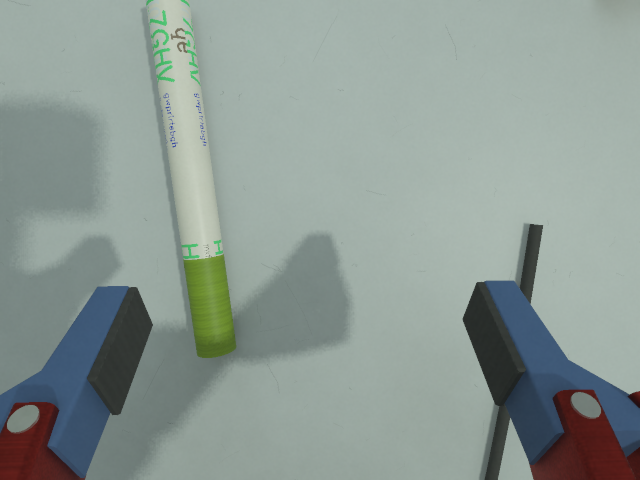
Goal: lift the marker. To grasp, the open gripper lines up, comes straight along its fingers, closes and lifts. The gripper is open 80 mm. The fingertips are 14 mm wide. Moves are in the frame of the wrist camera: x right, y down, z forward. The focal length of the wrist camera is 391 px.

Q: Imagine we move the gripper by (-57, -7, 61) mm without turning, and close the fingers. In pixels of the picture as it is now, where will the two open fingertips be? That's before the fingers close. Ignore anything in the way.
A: (71, 262) and (271, 259)

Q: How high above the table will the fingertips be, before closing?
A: 10 mm

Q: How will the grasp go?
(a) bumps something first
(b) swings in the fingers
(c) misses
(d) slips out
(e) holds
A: e

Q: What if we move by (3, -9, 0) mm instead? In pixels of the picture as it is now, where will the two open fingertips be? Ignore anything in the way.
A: (159, 269) and (481, 264)

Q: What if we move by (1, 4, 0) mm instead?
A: (149, 320) and (471, 314)
